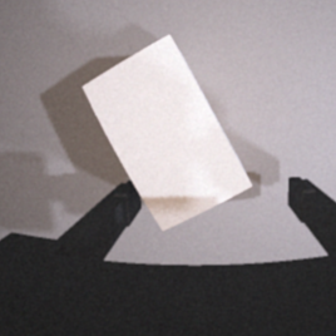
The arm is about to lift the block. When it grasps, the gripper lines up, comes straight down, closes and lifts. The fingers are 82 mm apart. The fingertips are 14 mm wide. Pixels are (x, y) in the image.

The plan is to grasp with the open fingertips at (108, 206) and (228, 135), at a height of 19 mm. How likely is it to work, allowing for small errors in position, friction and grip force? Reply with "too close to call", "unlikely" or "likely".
too close to call
